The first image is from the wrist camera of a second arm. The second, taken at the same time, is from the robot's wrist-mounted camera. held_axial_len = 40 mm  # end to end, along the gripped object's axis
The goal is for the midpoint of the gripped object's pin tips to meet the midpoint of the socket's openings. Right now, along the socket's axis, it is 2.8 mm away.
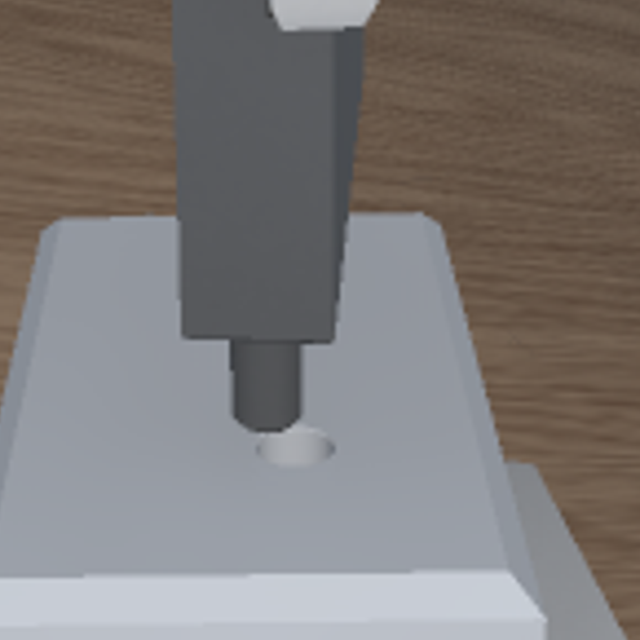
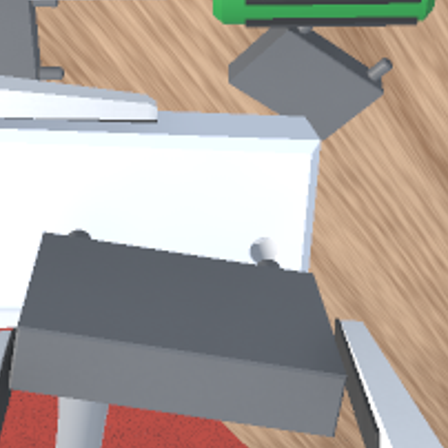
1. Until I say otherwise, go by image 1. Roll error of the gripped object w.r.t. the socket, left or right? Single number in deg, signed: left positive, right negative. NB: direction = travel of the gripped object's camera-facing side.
6
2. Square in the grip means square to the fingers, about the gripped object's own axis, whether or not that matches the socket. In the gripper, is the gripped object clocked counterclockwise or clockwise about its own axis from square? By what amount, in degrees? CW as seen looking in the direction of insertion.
11° clockwise
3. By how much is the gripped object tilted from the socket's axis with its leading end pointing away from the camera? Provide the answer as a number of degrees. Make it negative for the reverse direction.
3
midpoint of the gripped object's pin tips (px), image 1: (286, 299)
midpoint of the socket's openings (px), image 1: (287, 335)
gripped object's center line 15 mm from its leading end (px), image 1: (284, 108)
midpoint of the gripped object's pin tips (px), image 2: (173, 255)
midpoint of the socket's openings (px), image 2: (171, 248)
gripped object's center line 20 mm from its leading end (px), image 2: (175, 310)
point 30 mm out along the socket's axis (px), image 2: (186, 335)
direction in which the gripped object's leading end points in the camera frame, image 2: [0.00, -0.20, 0.98]
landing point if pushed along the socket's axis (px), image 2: (172, 248)
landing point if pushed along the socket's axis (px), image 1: (287, 334)
